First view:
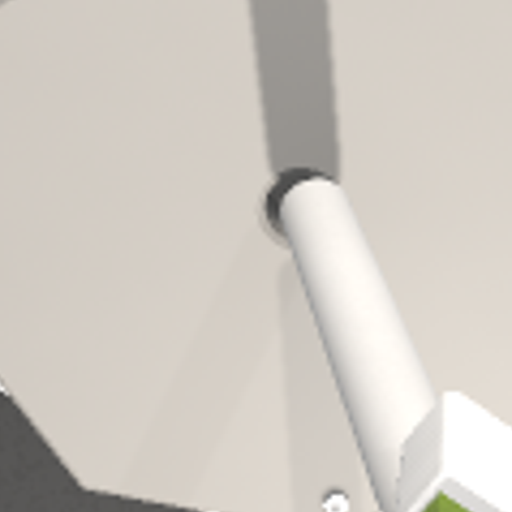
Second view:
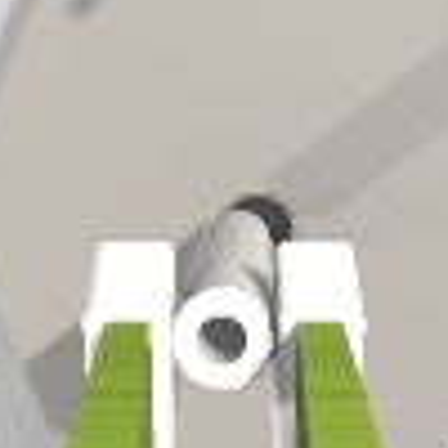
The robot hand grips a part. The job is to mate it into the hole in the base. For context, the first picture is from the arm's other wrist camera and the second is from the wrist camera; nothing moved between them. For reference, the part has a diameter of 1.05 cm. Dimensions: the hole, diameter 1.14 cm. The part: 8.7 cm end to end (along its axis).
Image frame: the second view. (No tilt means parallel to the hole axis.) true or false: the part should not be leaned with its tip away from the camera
true

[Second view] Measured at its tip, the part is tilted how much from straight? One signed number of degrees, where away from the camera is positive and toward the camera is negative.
+14°

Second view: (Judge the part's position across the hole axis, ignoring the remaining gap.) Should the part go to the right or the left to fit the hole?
It should go to the right.

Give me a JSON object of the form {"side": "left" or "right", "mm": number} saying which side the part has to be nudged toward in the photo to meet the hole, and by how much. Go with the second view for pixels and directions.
{"side": "right", "mm": 3}

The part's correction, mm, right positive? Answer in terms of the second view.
3 mm
